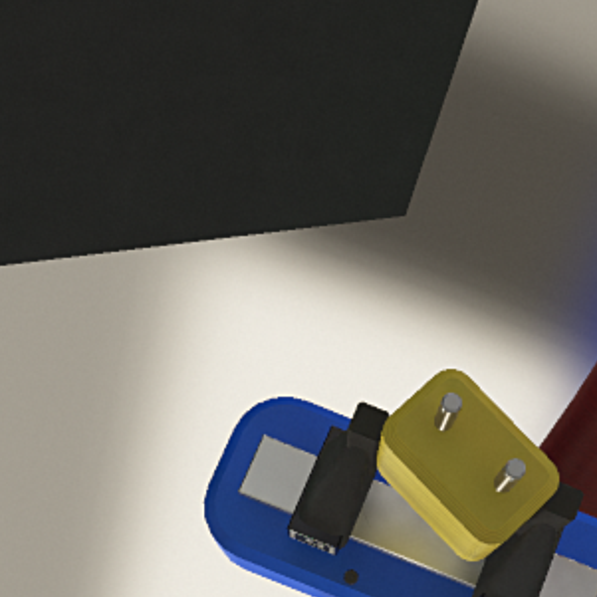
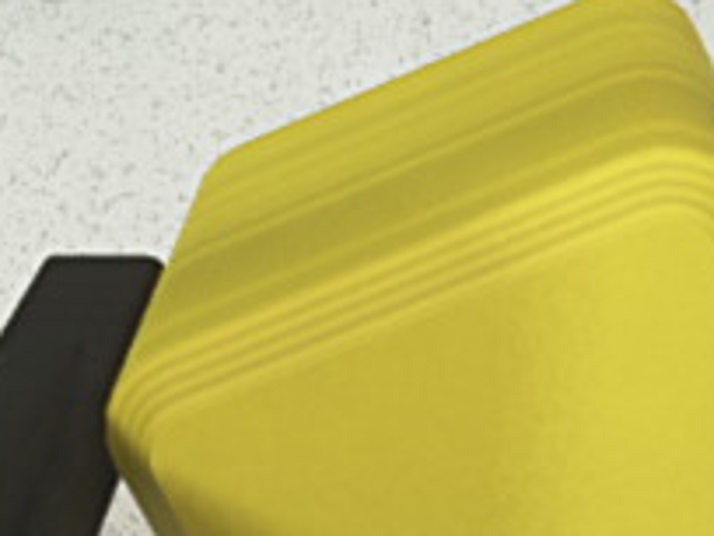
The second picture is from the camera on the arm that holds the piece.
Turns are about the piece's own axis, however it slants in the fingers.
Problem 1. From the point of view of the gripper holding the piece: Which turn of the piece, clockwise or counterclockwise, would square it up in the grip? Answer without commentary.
Clockwise
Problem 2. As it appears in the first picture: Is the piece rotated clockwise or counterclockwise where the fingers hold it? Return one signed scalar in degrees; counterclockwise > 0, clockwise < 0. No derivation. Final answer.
-25
